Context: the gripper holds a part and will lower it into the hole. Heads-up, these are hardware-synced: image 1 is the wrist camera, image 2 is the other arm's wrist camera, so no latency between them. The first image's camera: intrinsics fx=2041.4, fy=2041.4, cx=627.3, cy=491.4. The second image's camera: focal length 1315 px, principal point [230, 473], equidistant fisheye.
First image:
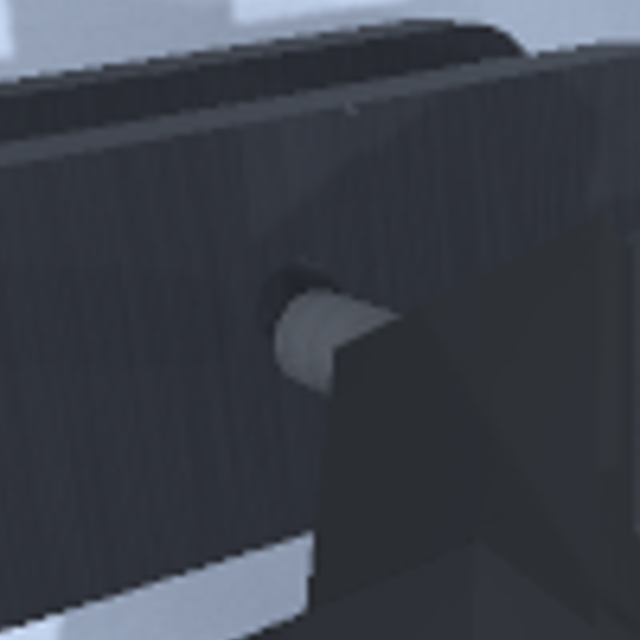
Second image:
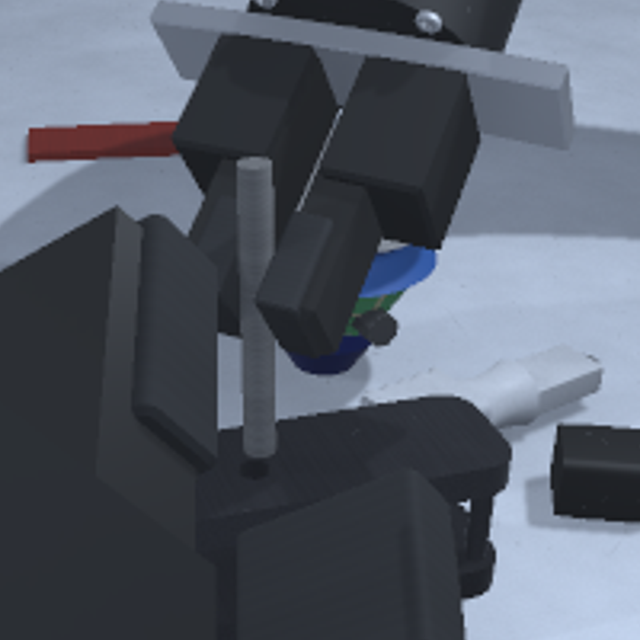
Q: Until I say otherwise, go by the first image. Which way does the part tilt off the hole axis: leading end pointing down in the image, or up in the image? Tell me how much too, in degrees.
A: Hard to tell from this view: somewhere between 23 deg up and 5 deg down. A closer look or another angle would help.
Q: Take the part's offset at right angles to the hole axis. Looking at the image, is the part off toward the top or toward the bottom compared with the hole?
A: It's off toward the bottom of the image.
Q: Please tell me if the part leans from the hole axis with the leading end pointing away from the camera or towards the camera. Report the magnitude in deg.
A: Unclear from this view: somewhere between 27 deg towards and 1 deg away. A closer look or another angle would help.
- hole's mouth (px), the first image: [299, 309]
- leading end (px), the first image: [315, 337]
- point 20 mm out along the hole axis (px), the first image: [472, 364]
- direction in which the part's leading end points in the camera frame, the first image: [-0.67, -0.26, 0.70]
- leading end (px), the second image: [260, 449]
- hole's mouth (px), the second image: [254, 469]
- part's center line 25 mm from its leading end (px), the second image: [257, 334]
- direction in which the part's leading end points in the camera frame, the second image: [0.03, 0.84, 0.54]
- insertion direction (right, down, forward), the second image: [-0.01, 0.83, 0.56]
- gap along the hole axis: 4.0 mm
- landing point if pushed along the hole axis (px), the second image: [259, 466]
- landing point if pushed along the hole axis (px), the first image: [284, 326]
